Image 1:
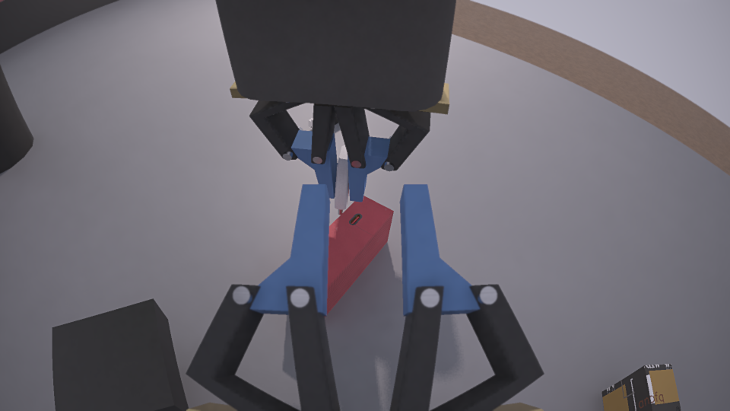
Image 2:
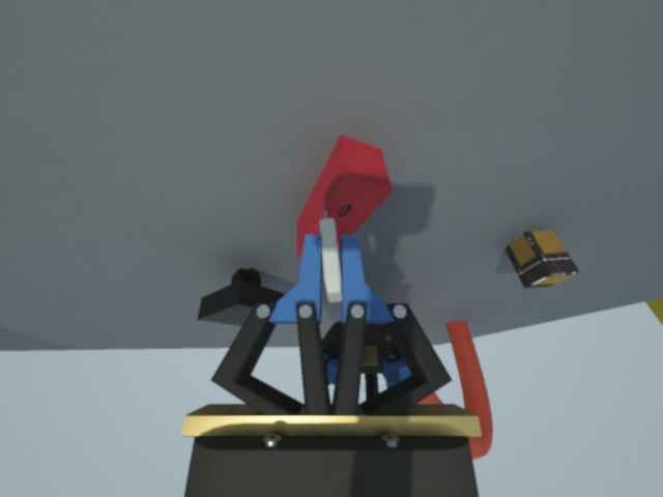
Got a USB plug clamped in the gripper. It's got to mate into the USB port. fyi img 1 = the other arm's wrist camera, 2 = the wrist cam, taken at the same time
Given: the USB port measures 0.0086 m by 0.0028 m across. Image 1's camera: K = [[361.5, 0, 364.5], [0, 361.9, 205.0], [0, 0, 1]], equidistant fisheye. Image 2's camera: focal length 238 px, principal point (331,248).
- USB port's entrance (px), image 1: (355,219)
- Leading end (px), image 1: (340,210)
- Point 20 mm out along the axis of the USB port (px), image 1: (358,193)
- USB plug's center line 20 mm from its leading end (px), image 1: (343,183)
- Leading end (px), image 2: (326,215)
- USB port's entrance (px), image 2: (345,210)
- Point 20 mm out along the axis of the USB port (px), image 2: (349,245)
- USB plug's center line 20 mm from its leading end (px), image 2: (330,251)
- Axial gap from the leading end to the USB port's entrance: 3.3 mm
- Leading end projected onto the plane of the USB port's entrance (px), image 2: (326,209)
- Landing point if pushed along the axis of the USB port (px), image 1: (340,214)

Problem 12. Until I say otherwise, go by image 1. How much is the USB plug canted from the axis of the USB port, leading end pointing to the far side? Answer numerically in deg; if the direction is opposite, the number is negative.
-1

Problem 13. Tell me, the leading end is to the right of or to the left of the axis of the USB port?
Left

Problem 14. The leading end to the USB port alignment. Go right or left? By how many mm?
8.9 mm right

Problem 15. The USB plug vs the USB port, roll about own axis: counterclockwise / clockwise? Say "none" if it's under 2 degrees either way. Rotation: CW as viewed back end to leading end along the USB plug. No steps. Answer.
Counterclockwise

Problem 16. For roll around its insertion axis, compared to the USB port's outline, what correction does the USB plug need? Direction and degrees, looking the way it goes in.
Clockwise 27°

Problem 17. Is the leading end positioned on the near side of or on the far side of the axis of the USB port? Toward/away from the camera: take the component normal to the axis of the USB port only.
Far side

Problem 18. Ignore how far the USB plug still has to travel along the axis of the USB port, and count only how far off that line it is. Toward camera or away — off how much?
2.9 mm away from the camera.

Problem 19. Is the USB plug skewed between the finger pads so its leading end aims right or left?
Left
